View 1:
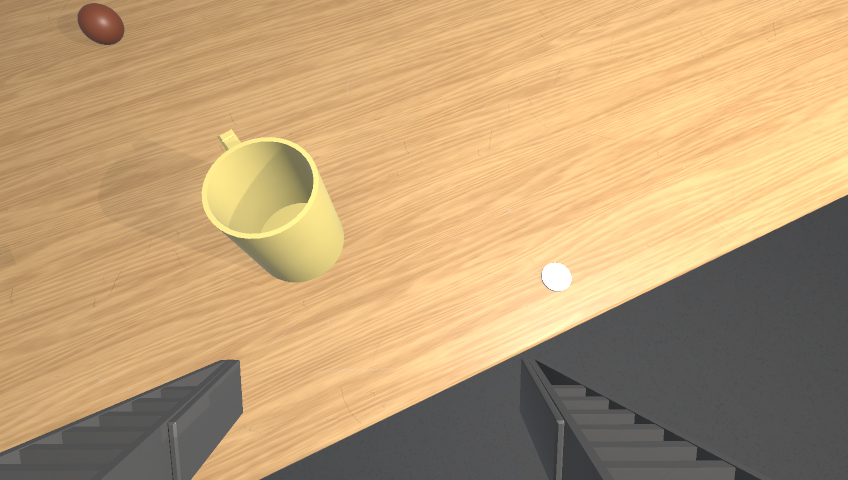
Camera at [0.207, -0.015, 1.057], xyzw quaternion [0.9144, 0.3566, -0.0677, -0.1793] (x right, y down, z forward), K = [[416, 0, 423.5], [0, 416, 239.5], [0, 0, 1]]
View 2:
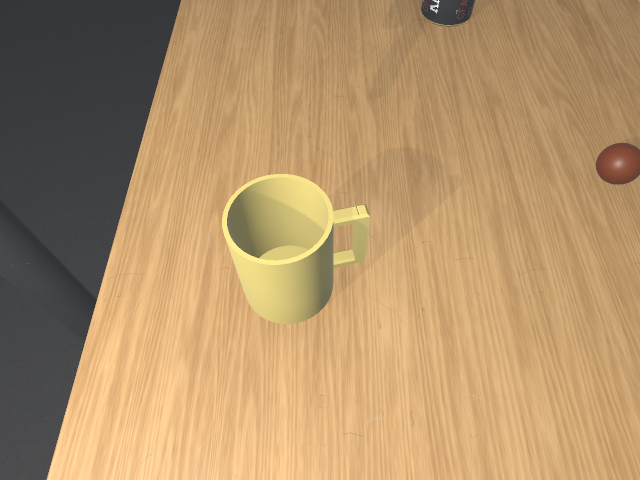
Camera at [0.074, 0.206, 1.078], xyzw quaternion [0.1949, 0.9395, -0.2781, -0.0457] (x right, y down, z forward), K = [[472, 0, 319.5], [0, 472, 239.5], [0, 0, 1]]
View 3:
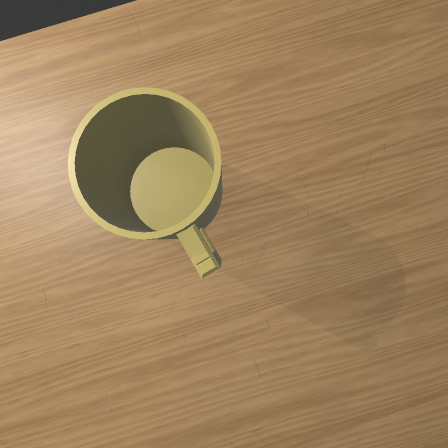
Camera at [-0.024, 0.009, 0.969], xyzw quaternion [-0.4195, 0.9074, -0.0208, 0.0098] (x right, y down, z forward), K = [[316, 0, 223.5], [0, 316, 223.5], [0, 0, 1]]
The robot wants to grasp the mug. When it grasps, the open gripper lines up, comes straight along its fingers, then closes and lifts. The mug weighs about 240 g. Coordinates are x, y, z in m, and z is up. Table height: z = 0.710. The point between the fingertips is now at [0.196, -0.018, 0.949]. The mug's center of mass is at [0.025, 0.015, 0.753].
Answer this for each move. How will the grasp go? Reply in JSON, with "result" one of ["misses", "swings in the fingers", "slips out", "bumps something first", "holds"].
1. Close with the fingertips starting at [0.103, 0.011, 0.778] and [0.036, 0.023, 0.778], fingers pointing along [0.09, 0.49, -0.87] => {"result": "holds"}
